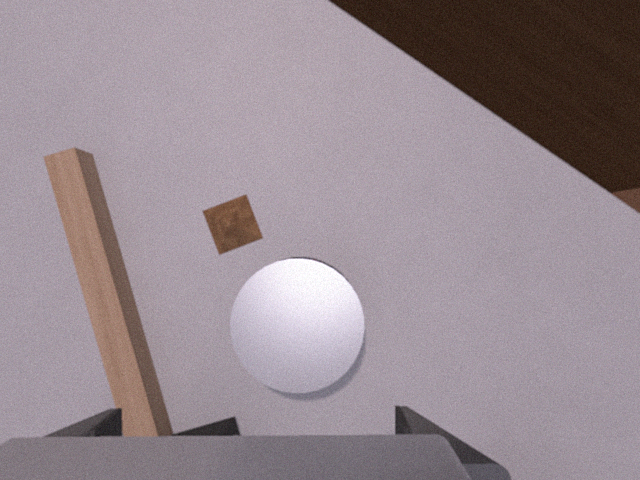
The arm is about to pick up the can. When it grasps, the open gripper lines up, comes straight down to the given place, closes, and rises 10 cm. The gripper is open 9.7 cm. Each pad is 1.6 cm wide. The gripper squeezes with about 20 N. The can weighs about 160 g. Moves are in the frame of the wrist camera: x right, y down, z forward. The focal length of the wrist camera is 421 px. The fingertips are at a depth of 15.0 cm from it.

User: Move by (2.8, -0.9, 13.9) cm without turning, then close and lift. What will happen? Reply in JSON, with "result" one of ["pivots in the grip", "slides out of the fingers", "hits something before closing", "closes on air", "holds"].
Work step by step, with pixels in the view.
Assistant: Open fingertips: (258, 324) and (399, 323)
Their height above the table: 1.1 cm
Way in: a finger hits the can at (250, 343).
Answer: {"result": "hits something before closing"}

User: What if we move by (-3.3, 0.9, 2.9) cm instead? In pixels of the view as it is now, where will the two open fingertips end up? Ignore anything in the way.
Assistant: (77, 420) and (304, 418)

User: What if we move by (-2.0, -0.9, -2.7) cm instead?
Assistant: (11, 439) and (341, 436)

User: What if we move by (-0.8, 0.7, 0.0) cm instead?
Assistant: (99, 448) and (371, 446)

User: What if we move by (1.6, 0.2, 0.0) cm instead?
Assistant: (167, 436) and (439, 433)

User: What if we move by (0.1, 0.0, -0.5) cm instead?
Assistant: (118, 435) and (399, 433)

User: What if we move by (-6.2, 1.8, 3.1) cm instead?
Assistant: (13, 438) and (237, 436)

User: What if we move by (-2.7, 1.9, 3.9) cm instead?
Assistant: (103, 432) and (318, 431)

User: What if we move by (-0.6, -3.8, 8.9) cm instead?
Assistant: (185, 291) and (356, 289)
